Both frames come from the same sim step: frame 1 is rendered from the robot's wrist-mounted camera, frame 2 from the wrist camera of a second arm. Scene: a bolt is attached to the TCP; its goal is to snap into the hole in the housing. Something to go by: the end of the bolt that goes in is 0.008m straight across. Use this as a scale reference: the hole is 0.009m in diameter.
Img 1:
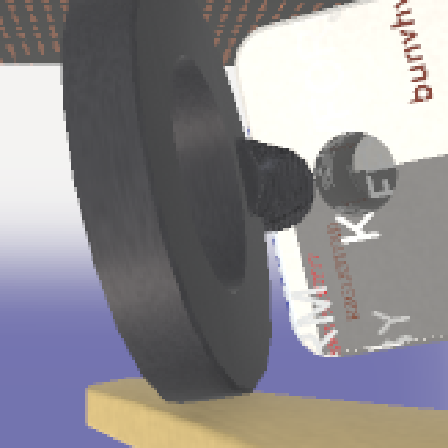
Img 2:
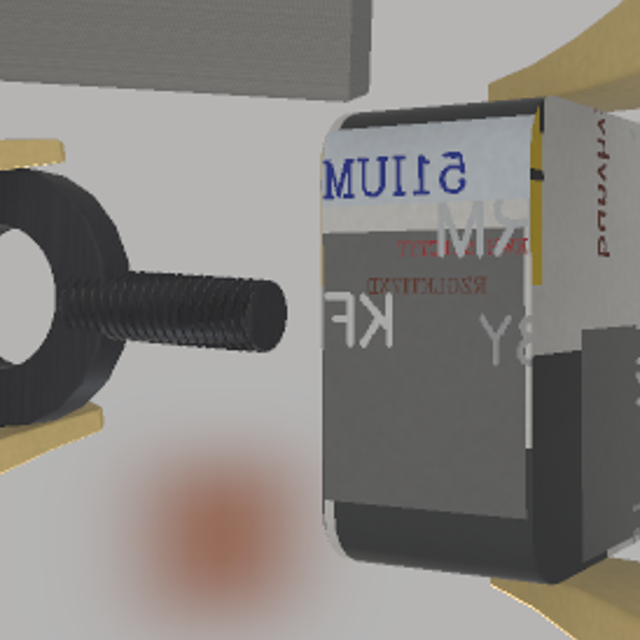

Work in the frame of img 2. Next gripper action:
Tilt the bolt's rear end 3.4° toward the bottom of the picture and 6.9° to the far side, pivoting on its tip. Move the bolt 1.7 mm to the near side. Then push it straight in.
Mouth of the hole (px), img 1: [354, 173]
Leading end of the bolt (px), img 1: [274, 188]
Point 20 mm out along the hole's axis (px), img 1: [303, 186]
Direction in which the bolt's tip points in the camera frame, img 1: [0.31, 0.06, 0.95]
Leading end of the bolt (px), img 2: [269, 316]
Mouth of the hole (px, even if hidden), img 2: [455, 322]
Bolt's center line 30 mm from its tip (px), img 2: [43, 299]
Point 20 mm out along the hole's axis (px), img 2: [286, 321]
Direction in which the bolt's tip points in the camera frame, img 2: [0.93, 0.06, -0.36]
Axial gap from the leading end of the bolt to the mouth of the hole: 23.5 mm
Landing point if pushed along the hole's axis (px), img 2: [463, 318]
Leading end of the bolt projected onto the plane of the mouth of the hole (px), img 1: [338, 173]
